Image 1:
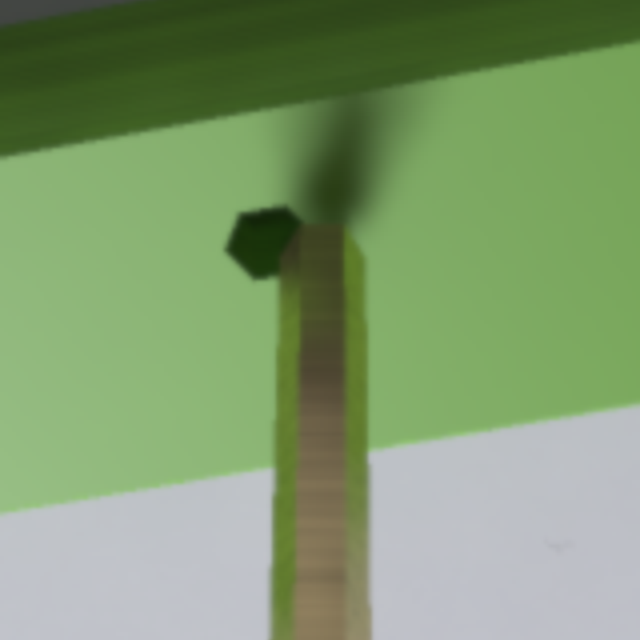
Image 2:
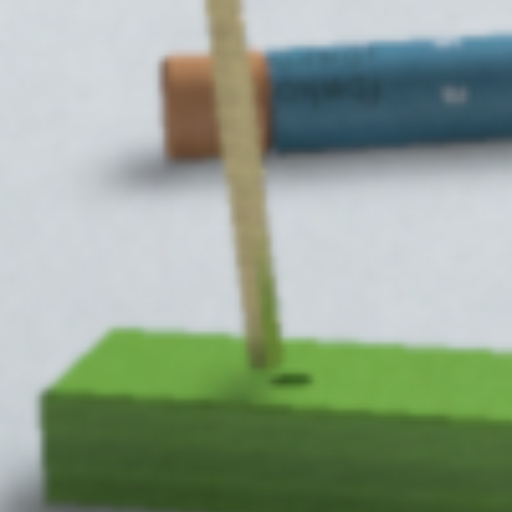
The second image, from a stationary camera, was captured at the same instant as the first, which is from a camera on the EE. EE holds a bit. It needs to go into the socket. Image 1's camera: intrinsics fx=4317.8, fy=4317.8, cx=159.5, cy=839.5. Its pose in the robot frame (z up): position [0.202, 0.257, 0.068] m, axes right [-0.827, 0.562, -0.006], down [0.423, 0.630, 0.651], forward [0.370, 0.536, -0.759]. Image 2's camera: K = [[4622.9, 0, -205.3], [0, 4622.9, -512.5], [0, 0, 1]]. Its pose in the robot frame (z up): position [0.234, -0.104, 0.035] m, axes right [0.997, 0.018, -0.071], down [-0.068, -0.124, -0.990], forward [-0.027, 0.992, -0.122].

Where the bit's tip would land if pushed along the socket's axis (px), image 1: (321, 237)
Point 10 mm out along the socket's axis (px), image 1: (272, 354)
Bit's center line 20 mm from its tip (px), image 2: (245, 184)
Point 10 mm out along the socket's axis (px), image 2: (286, 286)
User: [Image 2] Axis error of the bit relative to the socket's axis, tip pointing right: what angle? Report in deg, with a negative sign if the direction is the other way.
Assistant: 3
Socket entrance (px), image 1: (270, 243)
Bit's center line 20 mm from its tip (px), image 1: (321, 433)
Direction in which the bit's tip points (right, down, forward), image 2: [0.14, 0.96, 0.26]
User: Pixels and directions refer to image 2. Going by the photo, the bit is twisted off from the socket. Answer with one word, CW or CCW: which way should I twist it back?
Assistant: CCW
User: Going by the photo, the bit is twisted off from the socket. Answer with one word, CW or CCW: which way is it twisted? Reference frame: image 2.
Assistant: CW
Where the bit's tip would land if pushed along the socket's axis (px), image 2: (267, 378)
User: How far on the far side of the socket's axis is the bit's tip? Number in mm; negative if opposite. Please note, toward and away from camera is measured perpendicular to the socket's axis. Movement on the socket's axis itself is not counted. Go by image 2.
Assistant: 1
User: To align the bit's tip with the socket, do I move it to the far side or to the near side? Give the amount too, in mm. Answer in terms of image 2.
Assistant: 1 mm to the near side
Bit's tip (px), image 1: (322, 256)
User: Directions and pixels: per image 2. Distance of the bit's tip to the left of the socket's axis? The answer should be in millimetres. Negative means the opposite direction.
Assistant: 2
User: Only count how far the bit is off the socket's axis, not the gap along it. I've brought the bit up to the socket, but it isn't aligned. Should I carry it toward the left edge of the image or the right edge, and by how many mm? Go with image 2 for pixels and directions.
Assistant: The right edge, 2 mm
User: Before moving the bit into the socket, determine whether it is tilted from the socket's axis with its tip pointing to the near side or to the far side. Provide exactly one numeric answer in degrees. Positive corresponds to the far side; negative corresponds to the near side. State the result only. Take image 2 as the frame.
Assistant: 8
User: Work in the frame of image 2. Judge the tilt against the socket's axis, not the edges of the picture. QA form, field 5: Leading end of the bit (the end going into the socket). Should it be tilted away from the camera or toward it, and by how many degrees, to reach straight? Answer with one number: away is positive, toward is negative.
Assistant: -8°
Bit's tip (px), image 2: (266, 362)
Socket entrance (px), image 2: (291, 380)
